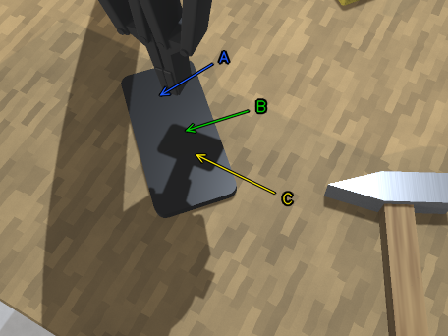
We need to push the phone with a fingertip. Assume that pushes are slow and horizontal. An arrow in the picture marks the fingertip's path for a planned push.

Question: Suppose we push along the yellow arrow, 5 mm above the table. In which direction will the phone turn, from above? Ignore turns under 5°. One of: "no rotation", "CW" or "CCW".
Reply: CW

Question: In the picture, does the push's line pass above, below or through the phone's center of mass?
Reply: Below it

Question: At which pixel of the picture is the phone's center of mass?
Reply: (176, 133)

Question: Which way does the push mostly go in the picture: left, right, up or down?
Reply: left

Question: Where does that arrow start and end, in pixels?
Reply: From (274, 193) to (196, 155)
